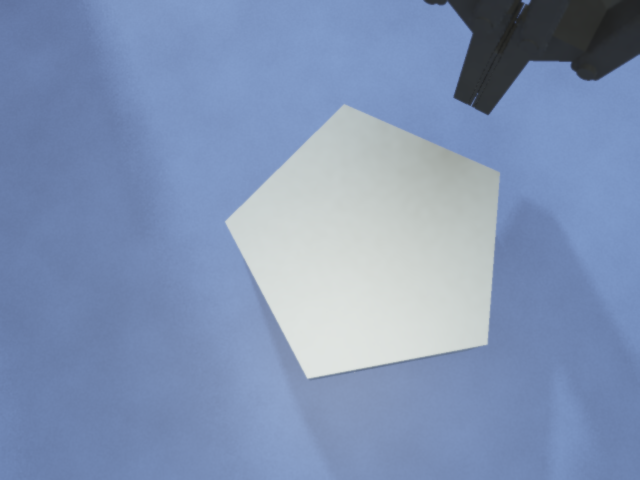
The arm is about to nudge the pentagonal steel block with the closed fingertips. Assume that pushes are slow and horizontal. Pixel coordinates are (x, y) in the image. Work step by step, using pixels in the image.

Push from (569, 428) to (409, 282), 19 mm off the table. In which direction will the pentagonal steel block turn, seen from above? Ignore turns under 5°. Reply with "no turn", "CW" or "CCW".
Center of mass: (369, 250)
The line of the push goes through the center of mass.
That leaves almost no lever to turn it.
Answer: no turn
